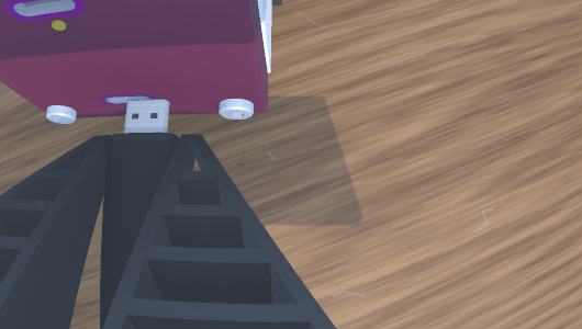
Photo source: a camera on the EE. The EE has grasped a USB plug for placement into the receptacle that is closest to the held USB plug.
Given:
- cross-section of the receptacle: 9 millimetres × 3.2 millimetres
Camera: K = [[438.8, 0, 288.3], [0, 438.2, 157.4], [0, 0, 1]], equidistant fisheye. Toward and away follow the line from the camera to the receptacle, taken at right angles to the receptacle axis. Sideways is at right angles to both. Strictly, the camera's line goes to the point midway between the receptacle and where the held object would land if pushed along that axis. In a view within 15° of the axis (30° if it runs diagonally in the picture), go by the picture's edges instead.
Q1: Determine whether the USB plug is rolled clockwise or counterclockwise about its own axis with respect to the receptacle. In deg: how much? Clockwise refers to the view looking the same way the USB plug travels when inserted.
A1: clockwise, 1 degree
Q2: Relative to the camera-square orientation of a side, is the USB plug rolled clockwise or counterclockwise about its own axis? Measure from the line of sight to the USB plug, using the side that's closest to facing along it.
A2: counterclockwise
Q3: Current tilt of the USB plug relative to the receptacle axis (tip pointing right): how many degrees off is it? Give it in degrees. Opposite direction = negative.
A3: 0
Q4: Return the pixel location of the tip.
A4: (148, 101)
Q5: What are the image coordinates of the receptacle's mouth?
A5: (128, 99)
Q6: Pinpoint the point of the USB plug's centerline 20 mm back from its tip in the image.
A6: (140, 208)
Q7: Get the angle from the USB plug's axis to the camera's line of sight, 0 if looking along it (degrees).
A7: 69 degrees
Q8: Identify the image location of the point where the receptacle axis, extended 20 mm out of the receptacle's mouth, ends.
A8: (118, 206)
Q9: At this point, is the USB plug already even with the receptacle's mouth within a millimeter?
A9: yes
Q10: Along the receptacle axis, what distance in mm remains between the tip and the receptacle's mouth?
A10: 0.2 mm
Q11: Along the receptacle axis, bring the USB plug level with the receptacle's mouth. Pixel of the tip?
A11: (148, 100)
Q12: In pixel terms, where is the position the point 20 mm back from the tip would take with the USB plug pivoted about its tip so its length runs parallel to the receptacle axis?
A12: (139, 208)
